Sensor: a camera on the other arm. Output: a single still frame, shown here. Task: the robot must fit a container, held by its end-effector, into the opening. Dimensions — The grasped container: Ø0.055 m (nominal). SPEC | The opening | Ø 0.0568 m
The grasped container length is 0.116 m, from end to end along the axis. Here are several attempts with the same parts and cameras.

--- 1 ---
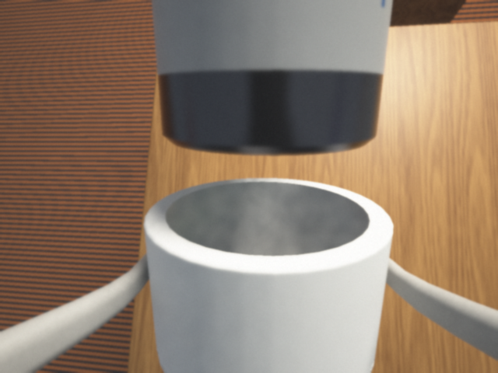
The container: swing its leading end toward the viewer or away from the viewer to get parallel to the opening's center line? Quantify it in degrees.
0 deg

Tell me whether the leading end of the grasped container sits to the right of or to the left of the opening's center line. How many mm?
0.0 mm

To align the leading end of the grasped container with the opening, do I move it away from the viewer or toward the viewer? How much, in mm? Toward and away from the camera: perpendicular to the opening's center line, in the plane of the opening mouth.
0.0 mm

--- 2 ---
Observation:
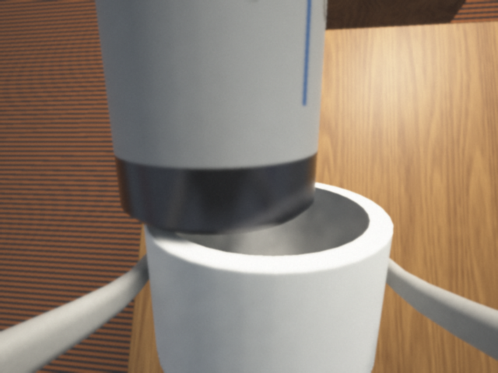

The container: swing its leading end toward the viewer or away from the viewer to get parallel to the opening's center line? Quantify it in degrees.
0 deg

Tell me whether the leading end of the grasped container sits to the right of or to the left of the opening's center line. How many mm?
left, 13.5 mm

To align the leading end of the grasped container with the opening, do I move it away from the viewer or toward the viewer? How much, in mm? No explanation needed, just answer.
toward, 3.4 mm

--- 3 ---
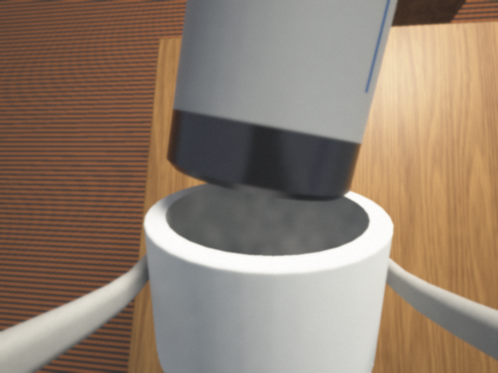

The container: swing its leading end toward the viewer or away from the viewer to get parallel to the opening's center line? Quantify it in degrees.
away, 6 deg

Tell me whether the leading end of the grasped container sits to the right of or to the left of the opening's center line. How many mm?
left, 2.8 mm

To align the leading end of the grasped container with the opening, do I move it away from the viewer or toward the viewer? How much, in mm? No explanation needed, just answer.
toward, 7.8 mm

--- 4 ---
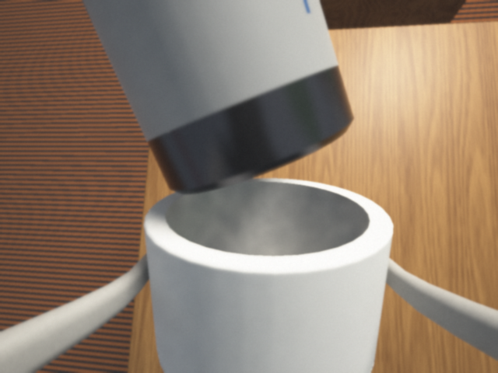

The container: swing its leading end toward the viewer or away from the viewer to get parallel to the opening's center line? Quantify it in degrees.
away, 2 deg

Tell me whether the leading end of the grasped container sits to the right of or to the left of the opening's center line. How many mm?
left, 1.8 mm

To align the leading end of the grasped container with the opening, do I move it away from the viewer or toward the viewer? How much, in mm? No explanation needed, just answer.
toward, 4.7 mm

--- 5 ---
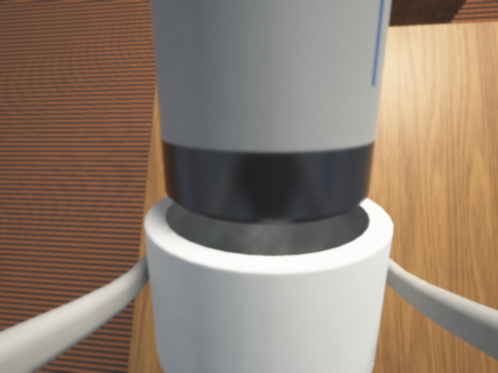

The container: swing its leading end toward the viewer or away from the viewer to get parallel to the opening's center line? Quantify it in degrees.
0 deg

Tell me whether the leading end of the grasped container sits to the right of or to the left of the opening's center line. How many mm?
left, 0.3 mm

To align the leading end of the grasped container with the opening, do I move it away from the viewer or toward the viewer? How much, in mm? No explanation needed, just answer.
away, 0.3 mm

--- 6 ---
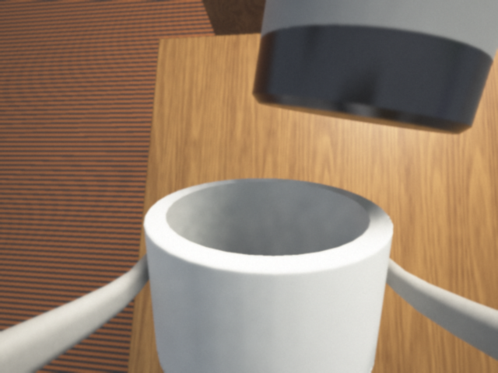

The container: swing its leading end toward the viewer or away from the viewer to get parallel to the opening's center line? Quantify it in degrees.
away, 5 deg

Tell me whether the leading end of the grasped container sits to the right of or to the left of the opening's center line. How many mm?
right, 22.0 mm

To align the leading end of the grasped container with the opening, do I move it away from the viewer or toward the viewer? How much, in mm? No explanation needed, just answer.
toward, 5.8 mm

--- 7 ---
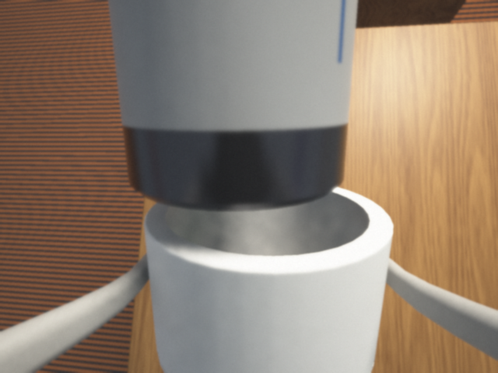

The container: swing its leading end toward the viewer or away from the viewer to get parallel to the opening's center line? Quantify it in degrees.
away, 1 deg

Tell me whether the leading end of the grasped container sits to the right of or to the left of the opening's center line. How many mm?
left, 8.0 mm

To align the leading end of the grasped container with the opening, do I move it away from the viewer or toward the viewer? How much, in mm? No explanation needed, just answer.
away, 3.6 mm

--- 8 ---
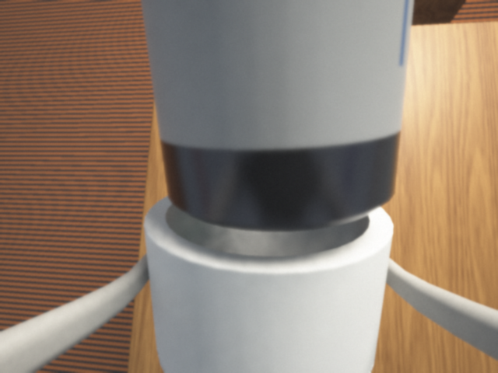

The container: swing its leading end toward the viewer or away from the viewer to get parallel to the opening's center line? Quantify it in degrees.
toward, 1 deg

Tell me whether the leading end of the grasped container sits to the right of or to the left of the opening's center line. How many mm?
right, 3.0 mm

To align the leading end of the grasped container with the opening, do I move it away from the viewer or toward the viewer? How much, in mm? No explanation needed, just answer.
away, 7.7 mm
